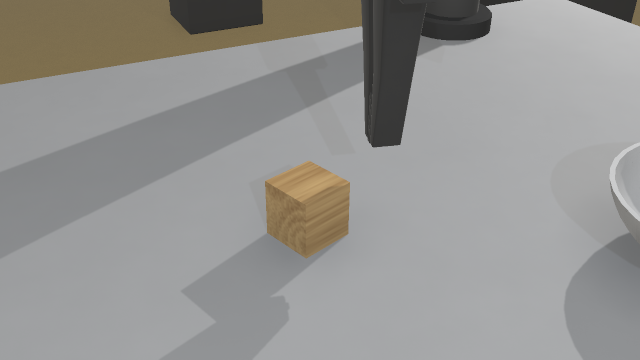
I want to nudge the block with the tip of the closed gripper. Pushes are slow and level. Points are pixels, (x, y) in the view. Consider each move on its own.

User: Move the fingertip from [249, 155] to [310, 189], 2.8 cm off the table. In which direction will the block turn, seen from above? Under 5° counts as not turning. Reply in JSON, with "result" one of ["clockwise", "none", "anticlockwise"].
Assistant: {"result": "clockwise"}

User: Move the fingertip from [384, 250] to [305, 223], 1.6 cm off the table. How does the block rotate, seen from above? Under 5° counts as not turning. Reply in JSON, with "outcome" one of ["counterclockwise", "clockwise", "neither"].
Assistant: {"outcome": "clockwise"}

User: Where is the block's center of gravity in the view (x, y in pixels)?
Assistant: [307, 208]

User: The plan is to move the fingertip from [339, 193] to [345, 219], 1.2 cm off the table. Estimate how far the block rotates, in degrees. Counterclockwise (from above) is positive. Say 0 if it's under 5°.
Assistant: -30

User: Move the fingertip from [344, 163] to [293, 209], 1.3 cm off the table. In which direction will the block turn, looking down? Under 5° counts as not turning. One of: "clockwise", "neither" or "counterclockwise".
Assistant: counterclockwise

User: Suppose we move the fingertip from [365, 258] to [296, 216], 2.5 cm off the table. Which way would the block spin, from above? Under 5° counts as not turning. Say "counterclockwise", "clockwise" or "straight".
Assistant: clockwise
